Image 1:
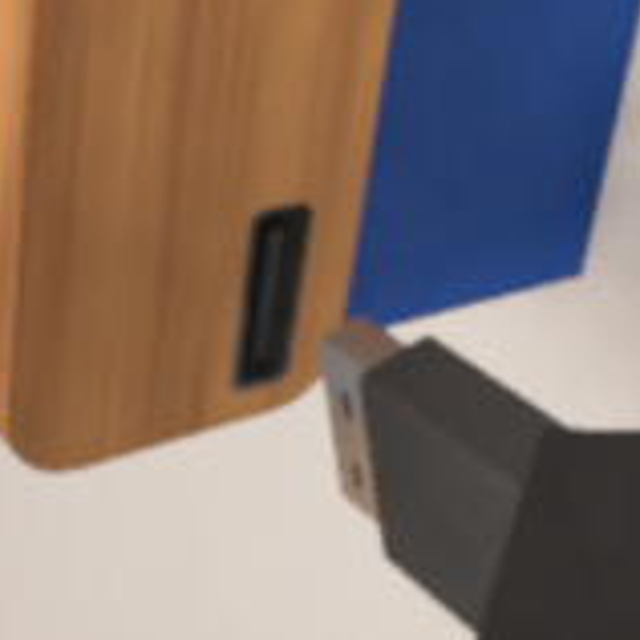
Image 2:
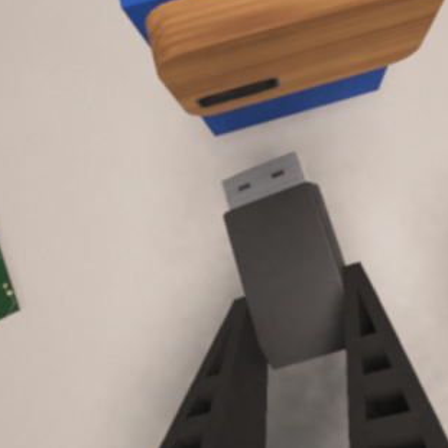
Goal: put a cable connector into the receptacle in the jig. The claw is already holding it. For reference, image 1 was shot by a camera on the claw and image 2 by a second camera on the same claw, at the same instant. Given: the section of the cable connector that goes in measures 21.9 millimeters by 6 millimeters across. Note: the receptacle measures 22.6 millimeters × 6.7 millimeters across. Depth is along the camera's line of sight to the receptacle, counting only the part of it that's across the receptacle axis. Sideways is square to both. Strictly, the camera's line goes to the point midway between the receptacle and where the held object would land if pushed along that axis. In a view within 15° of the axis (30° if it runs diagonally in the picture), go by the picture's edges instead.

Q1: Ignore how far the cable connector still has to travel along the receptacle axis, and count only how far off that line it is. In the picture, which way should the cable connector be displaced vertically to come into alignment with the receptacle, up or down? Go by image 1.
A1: Up
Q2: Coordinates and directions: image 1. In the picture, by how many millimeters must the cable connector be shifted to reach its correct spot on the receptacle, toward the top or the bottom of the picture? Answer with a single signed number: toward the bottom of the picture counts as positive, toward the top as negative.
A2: -3.7 mm
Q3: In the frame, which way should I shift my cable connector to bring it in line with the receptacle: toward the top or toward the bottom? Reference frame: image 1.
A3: top
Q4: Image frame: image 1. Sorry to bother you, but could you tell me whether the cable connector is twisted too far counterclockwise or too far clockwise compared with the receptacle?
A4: Counterclockwise
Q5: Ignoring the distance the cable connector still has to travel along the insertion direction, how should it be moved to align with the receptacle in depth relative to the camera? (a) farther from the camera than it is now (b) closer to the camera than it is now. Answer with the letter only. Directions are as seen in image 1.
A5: a
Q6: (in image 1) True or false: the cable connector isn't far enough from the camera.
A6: True
